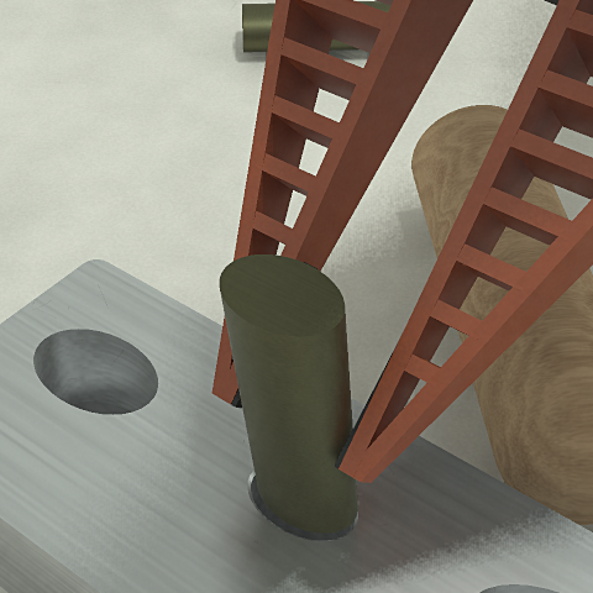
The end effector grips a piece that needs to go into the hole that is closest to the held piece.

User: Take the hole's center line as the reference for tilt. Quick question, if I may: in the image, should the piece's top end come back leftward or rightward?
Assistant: It should come back 5.1° rightward.

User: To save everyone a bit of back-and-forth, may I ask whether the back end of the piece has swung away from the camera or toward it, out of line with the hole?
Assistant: Toward

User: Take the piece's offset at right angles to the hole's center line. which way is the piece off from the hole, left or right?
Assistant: right

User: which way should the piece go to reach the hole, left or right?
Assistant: left
